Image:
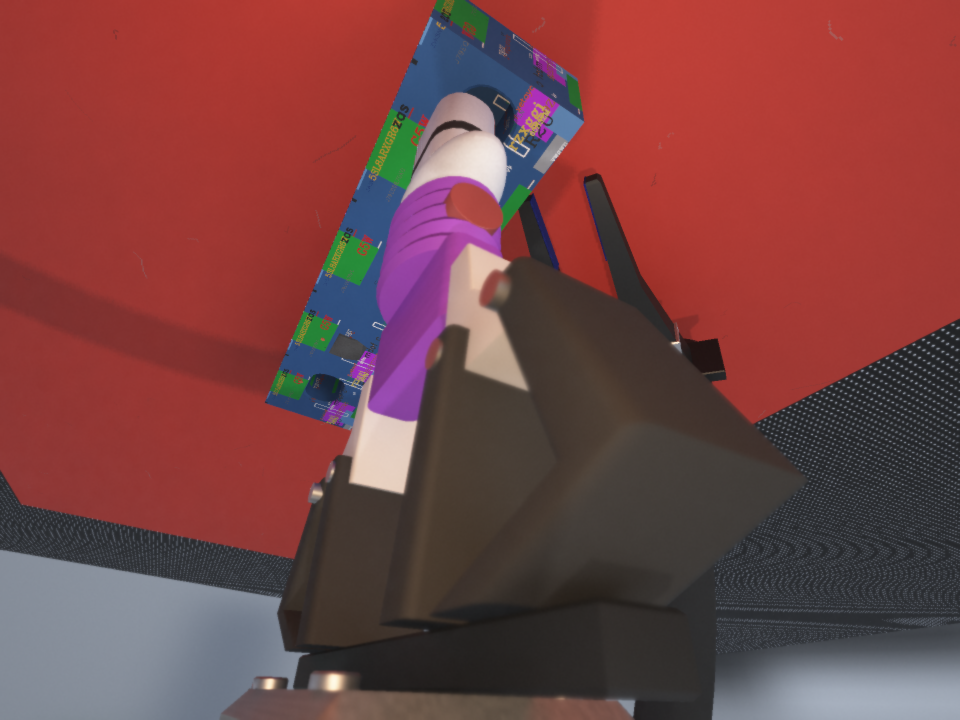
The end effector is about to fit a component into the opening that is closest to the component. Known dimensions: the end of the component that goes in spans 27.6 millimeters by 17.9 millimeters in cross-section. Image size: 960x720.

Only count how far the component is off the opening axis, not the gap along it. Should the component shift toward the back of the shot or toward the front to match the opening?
Toward the back
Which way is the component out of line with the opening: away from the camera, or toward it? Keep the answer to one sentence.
It is out of line toward the camera.
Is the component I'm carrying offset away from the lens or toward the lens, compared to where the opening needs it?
It's offset toward the lens.
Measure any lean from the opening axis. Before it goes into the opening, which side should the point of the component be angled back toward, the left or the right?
It should be angled back toward the right.
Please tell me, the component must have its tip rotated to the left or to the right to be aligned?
To the right.
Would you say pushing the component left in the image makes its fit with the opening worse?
Yes
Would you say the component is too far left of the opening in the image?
Yes
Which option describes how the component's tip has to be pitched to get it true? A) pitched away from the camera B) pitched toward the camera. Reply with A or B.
A
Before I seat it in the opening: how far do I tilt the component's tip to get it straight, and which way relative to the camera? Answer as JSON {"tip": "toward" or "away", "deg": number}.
{"tip": "away", "deg": 4}
